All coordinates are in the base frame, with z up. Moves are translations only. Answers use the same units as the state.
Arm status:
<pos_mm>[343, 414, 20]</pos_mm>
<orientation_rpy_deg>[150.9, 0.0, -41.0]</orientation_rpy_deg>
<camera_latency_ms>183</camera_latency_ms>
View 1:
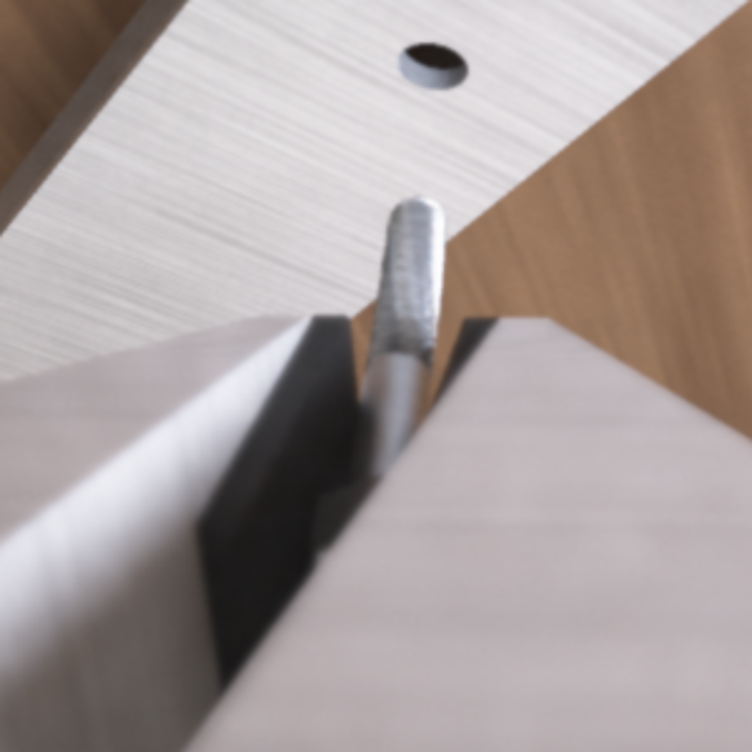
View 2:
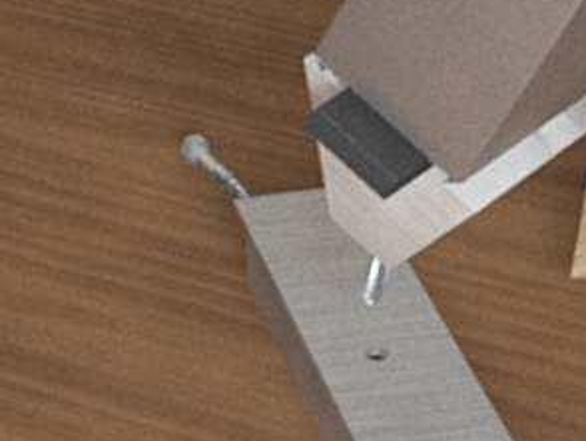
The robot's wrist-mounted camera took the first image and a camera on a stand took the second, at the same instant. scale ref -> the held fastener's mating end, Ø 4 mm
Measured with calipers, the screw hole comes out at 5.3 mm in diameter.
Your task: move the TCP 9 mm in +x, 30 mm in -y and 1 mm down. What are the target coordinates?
[352, 384, 19]
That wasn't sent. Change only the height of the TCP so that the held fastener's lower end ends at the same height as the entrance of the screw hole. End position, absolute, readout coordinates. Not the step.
[343, 414, 7]
